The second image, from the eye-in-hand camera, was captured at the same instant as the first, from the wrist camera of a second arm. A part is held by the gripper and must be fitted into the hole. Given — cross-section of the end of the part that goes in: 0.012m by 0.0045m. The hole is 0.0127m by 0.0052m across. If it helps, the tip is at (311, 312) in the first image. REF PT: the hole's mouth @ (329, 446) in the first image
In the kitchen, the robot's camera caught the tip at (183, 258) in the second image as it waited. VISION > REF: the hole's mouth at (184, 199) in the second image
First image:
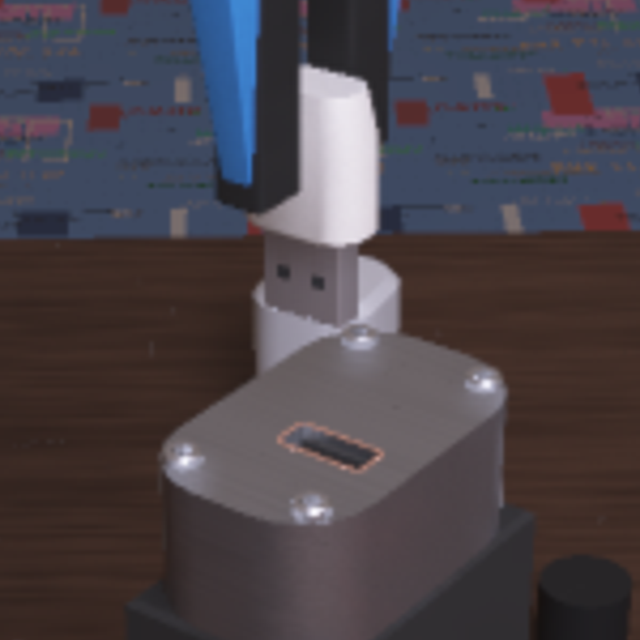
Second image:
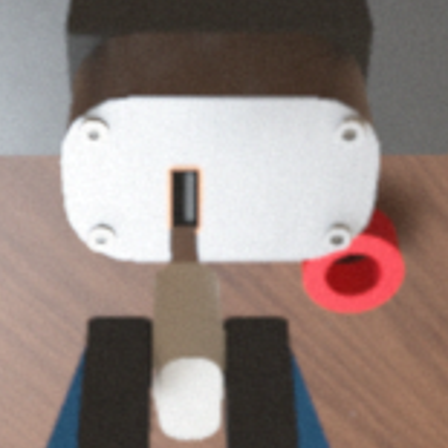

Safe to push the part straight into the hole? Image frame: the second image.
No. Shift the part 2.9 mm to the far side. Then slide it straight in.
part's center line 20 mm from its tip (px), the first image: (310, 165)
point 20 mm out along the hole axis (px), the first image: (330, 312)
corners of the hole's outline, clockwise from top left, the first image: (279, 440), (302, 424), (381, 453), (357, 470)
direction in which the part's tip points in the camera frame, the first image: [0.02, 0.86, 0.51]
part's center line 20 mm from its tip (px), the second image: (187, 344)
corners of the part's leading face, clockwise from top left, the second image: (167, 226), (198, 225), (197, 288), (168, 289)
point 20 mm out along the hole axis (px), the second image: (184, 276)
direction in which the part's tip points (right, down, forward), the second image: [-0.03, -0.67, 0.74]
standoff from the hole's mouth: 19.2 mm
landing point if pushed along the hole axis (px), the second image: (183, 185)
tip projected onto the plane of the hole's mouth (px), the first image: (311, 440)
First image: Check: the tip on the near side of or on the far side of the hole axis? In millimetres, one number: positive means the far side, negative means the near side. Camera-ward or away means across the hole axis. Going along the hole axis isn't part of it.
1.6
